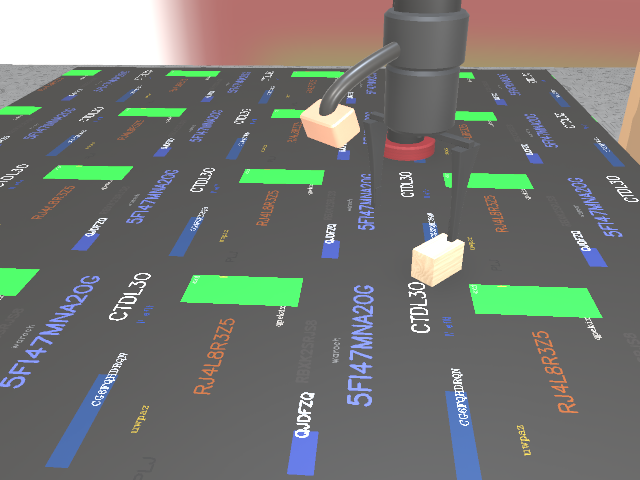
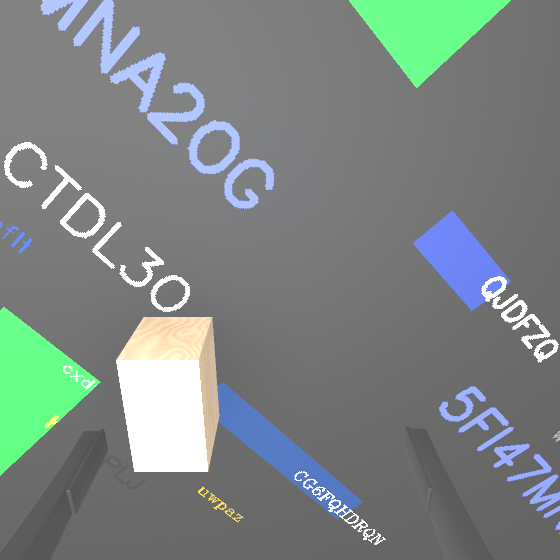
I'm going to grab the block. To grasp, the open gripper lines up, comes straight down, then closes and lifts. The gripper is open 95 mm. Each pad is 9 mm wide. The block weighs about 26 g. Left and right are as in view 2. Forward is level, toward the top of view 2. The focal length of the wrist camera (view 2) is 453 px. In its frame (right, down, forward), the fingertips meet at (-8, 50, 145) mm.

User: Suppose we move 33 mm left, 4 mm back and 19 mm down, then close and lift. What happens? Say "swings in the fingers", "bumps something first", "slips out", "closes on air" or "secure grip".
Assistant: secure grip

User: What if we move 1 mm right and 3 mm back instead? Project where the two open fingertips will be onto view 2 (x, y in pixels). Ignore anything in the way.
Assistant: (109, 447) and (404, 444)
